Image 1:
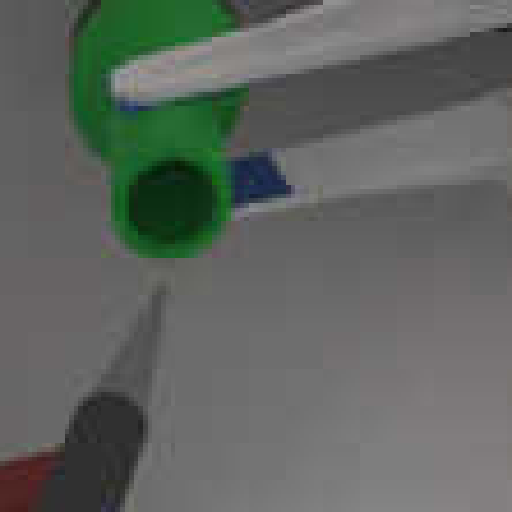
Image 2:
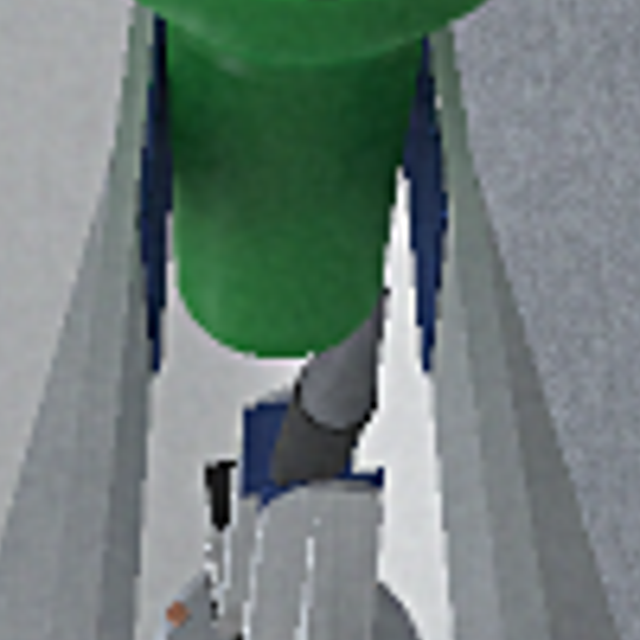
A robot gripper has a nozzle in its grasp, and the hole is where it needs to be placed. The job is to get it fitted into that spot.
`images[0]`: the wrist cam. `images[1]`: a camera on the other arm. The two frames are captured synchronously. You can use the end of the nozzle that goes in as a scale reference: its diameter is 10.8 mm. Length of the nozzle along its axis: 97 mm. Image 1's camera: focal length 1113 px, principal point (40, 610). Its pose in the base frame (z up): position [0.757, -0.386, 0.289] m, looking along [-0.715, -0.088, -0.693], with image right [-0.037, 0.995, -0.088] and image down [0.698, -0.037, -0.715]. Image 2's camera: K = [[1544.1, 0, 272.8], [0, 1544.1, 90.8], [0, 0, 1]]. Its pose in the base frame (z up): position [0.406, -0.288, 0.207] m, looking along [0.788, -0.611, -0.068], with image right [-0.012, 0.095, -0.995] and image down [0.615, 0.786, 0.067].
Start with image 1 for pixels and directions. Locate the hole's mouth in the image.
(171, 204)

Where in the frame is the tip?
(162, 291)

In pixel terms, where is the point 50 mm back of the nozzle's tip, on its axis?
(106, 436)

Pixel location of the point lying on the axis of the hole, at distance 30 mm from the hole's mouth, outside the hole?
(179, 278)

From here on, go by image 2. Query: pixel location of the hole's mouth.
(279, 268)

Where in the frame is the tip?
(380, 290)

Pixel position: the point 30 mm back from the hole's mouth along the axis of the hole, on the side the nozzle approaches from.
(270, 394)

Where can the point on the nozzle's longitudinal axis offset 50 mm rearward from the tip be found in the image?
(334, 397)

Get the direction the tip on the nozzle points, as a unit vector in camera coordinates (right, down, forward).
[0.07, -0.43, -0.90]

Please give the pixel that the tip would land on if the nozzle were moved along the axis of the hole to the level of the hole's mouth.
(388, 244)

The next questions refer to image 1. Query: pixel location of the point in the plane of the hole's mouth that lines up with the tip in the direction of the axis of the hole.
(160, 267)

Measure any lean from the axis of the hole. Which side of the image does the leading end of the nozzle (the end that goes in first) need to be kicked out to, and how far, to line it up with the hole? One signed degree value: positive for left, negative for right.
12.5°

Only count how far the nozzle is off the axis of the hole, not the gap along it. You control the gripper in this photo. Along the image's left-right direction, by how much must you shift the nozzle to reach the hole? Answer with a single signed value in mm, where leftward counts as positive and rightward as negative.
-3.2 mm

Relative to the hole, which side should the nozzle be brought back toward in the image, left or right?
Right

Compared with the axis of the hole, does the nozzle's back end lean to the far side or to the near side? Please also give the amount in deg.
Near side, 2.3°

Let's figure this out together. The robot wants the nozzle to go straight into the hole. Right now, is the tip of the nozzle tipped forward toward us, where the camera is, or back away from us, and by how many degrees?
Back away from us, 2.3 degrees.

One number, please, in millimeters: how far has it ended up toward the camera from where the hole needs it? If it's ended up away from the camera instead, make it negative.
-12.3 mm

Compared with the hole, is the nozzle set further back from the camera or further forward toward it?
Further back

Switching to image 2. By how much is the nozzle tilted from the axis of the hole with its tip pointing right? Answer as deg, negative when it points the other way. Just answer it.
3.9
